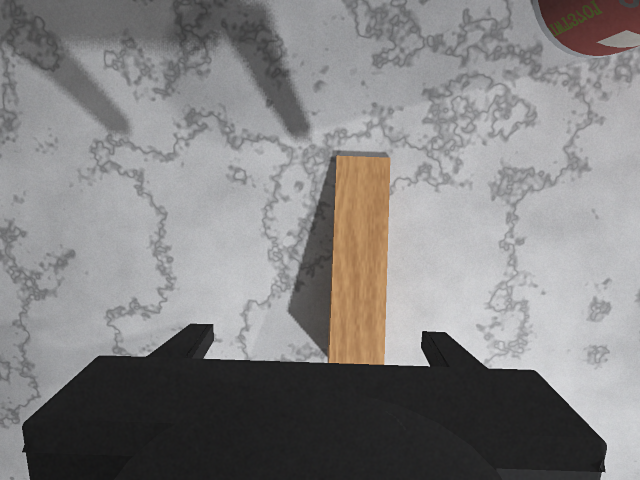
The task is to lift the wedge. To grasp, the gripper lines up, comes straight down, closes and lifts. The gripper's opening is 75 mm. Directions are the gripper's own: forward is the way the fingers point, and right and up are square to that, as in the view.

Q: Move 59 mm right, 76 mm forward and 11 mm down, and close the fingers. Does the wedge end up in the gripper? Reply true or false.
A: false

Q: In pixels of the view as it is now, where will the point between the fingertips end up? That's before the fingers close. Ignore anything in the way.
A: [425, 296]

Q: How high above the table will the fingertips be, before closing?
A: 3 mm

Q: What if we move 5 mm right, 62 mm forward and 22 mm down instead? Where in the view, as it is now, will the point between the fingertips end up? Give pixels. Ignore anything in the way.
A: [328, 320]

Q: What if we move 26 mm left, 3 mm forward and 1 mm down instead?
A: [247, 331]

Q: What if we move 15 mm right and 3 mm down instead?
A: [357, 345]

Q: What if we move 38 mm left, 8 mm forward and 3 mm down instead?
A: [219, 328]

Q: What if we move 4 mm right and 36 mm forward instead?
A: [328, 299]

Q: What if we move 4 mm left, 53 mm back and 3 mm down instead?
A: [297, 451]

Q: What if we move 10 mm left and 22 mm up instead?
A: [289, 276]
